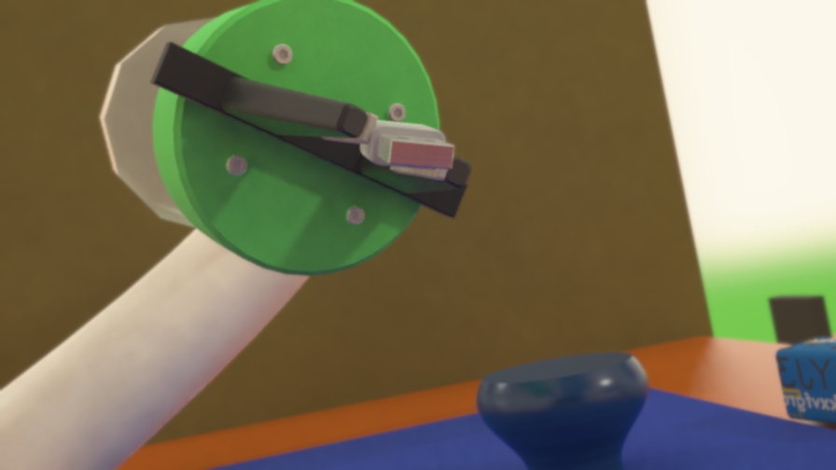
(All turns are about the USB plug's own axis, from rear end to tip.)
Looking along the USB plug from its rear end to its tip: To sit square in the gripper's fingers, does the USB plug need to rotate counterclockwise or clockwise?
Counterclockwise

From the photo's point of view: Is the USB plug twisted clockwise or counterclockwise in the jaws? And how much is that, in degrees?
20.1° counterclockwise

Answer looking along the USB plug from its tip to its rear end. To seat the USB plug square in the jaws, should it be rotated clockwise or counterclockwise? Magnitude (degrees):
20.1° clockwise

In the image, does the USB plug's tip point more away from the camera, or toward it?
Toward
